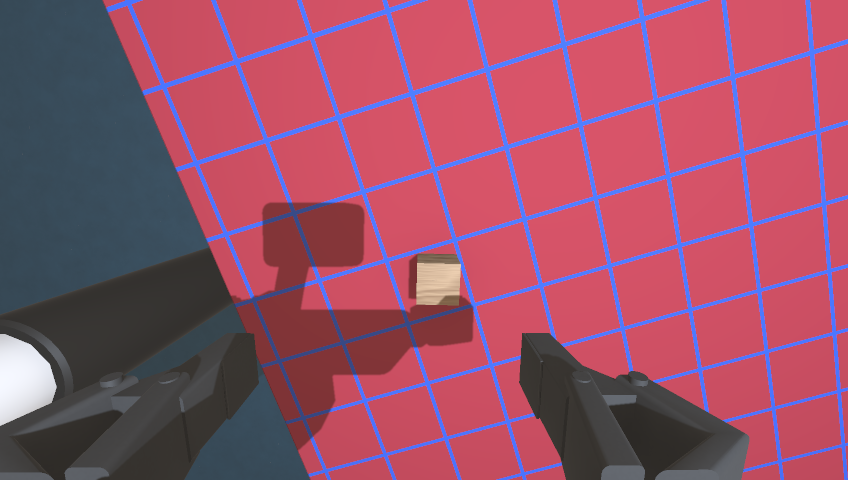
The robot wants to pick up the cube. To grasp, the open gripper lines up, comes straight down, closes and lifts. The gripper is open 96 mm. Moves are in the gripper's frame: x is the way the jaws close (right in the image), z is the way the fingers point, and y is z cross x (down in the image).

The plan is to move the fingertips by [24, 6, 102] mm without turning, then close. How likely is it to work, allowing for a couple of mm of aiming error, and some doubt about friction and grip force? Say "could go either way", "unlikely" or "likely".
could go either way

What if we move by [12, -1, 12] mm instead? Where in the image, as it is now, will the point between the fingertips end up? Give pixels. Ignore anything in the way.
[421, 340]

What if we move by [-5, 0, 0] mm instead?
[375, 358]
